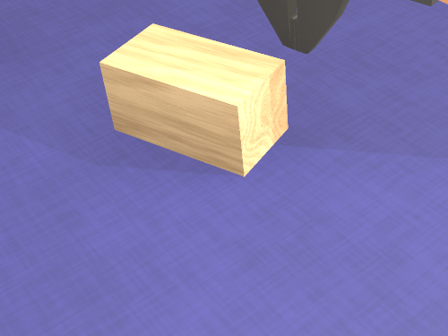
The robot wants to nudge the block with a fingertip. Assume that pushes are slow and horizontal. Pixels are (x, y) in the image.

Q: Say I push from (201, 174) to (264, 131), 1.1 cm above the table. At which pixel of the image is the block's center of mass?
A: (196, 96)

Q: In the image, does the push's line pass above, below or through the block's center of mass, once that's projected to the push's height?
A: Below it

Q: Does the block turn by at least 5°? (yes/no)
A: yes
